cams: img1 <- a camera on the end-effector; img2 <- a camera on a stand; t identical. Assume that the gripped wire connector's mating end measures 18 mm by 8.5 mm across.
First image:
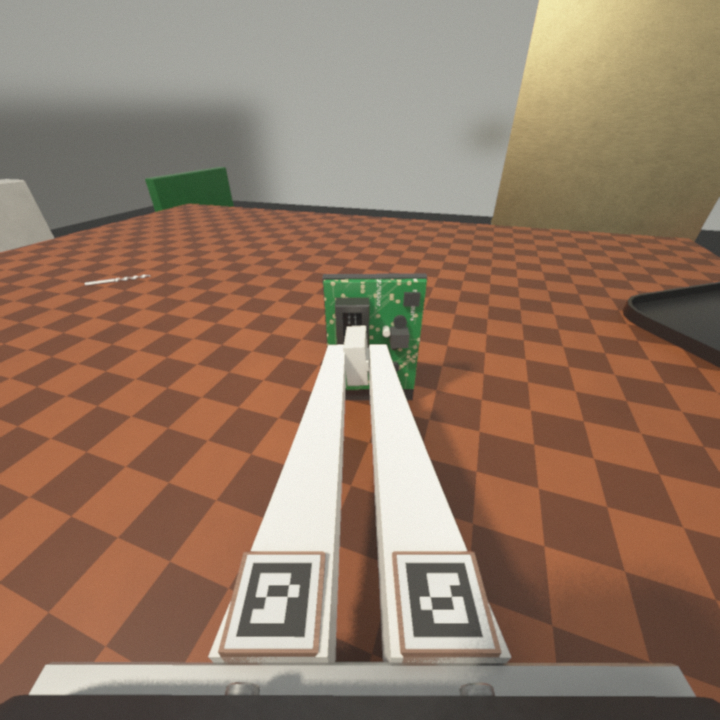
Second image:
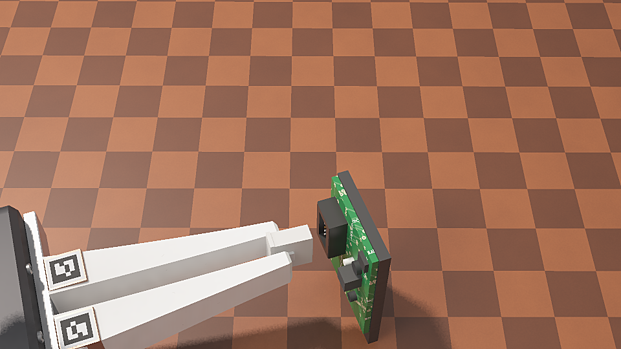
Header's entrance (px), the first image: [352, 329]
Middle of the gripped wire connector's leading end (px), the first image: [358, 342]
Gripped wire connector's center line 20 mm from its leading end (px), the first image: [355, 366]
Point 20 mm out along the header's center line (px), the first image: [352, 352]
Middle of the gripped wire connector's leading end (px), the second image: [310, 243]
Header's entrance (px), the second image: [322, 230]
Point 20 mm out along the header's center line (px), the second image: [282, 242]
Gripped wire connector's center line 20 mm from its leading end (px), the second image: [268, 252]
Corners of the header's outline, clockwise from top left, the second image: [319, 211], [326, 227], [325, 249], [318, 234]
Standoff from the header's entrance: 7.0 mm
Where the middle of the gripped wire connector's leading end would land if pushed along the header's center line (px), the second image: [324, 239]
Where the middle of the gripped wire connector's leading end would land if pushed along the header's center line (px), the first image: [358, 335]

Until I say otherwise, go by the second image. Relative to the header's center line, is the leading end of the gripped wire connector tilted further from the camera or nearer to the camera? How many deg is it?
0°

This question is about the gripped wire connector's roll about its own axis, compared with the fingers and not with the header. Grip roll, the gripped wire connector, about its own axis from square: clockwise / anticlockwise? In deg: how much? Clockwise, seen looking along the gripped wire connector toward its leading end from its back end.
Anticlockwise, 5°

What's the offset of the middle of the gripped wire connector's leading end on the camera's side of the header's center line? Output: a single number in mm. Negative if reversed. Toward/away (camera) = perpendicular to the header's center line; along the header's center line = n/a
-1.3

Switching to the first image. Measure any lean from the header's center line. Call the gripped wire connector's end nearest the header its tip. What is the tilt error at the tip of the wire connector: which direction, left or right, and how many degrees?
Right, 3°
